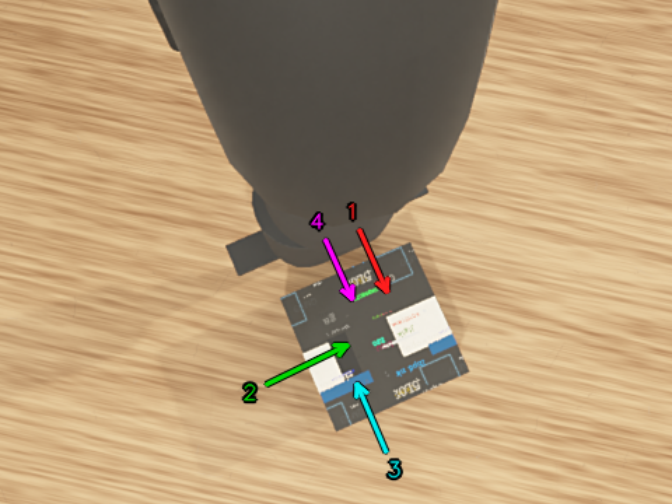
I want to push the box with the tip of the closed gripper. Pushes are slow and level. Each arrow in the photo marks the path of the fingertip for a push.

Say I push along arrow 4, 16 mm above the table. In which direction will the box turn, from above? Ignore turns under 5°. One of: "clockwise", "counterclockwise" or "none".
none
